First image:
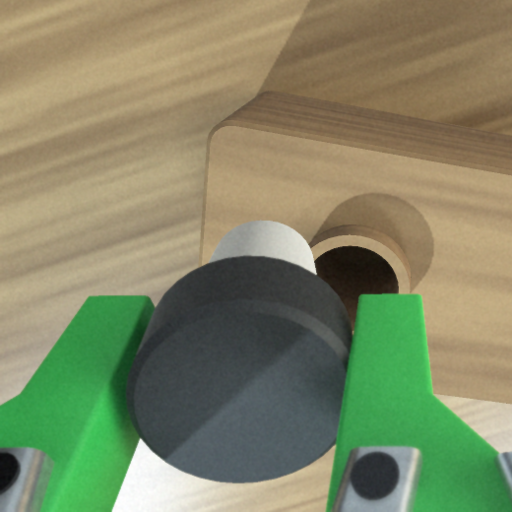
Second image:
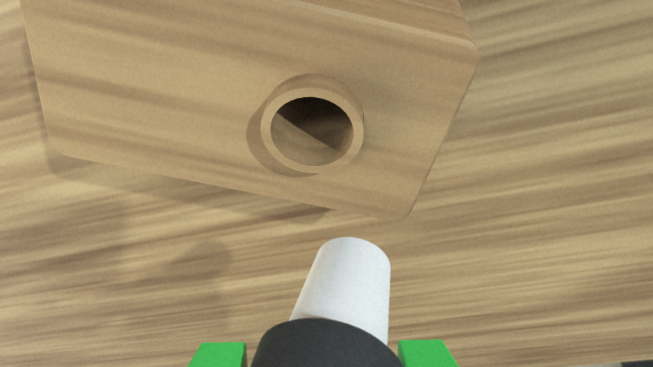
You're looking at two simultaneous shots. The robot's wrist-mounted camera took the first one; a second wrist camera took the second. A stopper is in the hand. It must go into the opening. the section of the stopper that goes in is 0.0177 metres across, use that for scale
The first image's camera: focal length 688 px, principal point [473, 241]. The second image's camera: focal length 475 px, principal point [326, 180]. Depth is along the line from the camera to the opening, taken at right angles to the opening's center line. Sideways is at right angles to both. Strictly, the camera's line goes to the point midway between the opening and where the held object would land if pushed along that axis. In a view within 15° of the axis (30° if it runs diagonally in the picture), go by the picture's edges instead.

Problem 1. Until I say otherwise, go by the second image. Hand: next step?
Swing the stopper's tail end 8.7° to the right and 2.7° further from the camera, pivoting on its tip. Shift the stopper 10.9 mm to the left and 15.1 mm nearer to the camera. Then slide it straight in.
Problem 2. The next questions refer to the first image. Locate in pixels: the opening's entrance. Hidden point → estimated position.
[351, 289]
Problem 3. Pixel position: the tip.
[264, 265]
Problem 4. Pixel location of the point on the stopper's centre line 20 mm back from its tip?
[255, 331]
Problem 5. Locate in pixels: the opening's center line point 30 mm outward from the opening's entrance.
[332, 370]
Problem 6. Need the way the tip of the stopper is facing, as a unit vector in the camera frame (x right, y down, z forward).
[-0.21, -0.40, 0.89]
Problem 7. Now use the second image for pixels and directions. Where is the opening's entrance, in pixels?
[311, 133]
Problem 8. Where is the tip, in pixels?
[353, 264]
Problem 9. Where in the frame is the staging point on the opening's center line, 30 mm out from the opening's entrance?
[297, 232]
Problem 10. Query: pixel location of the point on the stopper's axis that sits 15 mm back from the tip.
[339, 325]
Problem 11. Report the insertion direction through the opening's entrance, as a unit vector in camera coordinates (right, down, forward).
[0.06, -0.65, 0.76]
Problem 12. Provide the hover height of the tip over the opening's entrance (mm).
23.6
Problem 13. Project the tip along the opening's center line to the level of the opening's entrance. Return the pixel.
[354, 188]
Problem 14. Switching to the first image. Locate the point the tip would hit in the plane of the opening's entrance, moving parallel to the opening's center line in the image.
[291, 216]
